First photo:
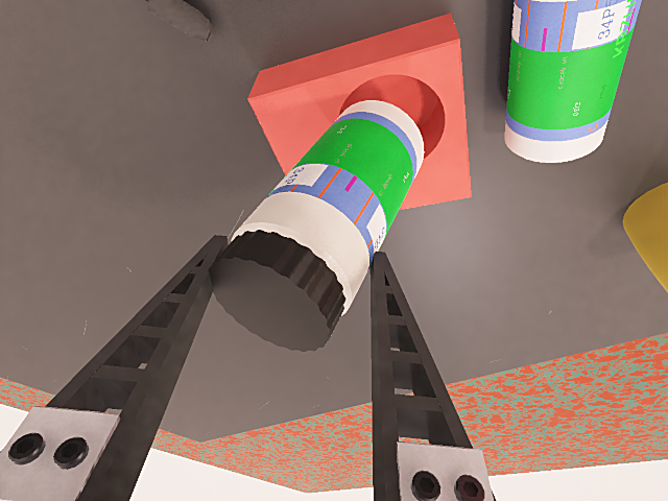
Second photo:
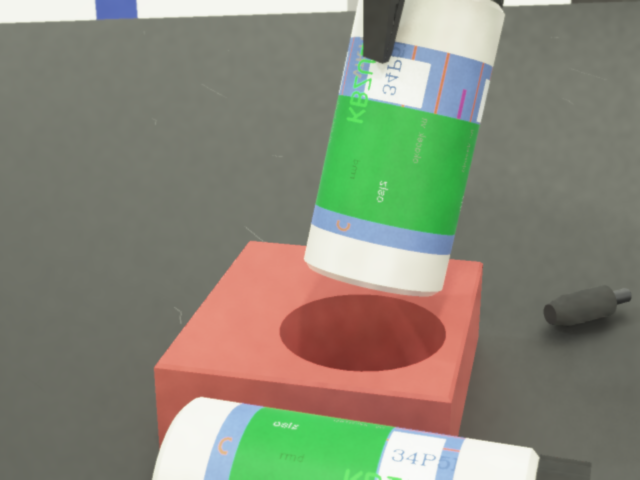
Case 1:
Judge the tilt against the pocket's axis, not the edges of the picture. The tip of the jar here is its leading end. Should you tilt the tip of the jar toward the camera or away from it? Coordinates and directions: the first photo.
toward

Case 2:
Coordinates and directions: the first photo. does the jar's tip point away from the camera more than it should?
yes

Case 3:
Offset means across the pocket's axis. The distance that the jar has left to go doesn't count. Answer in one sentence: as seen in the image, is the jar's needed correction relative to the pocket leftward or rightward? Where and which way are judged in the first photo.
Its needed correction is rightward.

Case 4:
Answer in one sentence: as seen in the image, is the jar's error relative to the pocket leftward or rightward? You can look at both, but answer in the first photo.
Its error is leftward.

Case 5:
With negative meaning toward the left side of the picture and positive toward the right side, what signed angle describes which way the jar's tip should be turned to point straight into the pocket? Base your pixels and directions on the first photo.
-19°

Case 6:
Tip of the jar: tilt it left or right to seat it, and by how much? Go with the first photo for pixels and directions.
Left by 19°
